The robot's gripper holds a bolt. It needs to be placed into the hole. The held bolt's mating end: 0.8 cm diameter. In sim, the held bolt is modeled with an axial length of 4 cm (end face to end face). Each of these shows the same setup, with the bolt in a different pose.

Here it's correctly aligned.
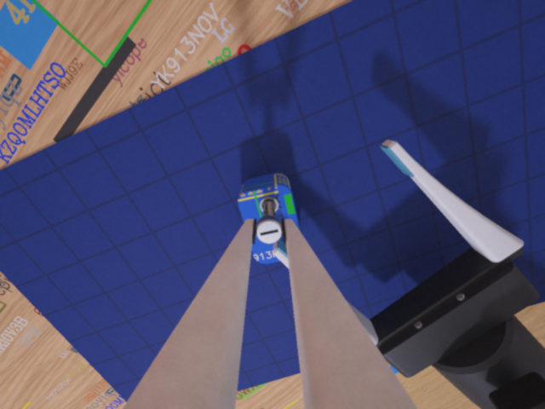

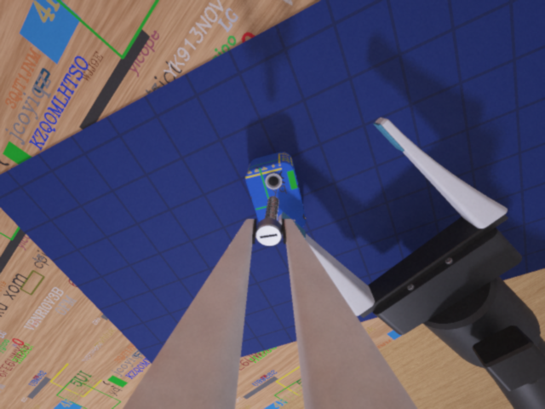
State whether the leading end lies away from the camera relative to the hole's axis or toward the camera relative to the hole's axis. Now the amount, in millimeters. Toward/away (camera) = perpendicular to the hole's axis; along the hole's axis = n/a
Away, 4 mm

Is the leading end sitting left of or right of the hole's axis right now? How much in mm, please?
0 mm

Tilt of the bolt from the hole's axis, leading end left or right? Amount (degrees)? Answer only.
Right, 3 degrees

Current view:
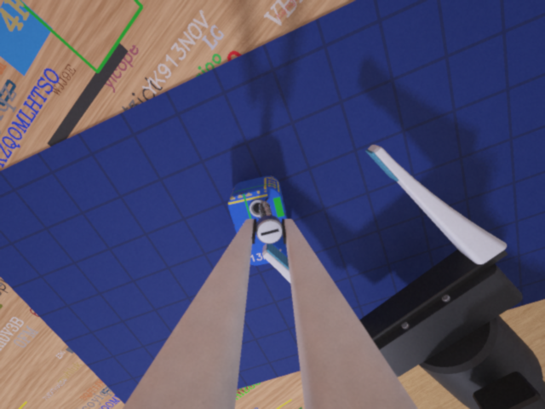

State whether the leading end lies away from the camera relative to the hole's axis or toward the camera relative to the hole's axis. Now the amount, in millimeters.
Toward, 4 mm

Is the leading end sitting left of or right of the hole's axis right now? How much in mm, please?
Right, 4 mm

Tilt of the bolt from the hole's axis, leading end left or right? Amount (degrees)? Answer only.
Left, 5 degrees

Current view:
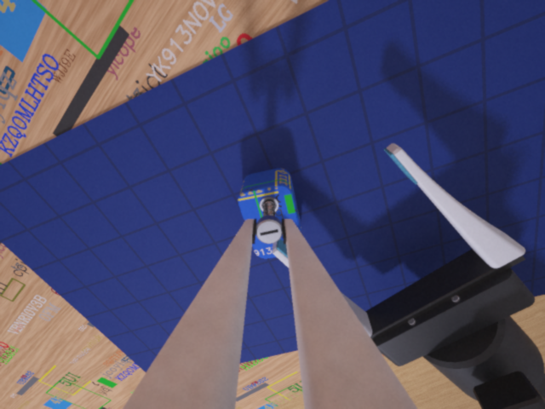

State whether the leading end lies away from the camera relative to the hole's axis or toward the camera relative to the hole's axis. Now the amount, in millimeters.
0 mm

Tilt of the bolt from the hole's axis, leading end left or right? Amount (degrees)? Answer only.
Left, 1 degree

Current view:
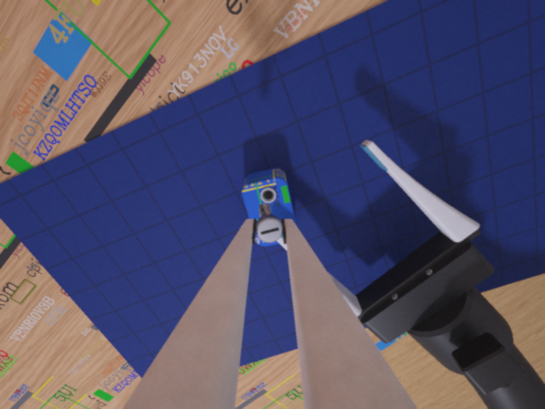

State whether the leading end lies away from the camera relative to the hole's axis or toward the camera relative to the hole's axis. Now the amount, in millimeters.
Toward, 3 mm

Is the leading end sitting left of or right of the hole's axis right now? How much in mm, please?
Left, 3 mm

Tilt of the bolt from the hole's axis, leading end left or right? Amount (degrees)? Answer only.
Left, 5 degrees

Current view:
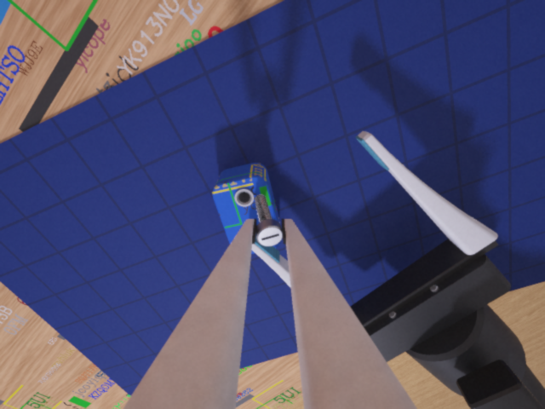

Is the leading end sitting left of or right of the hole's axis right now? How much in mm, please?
Right, 11 mm

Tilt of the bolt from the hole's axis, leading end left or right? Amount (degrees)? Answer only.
Left, 10 degrees
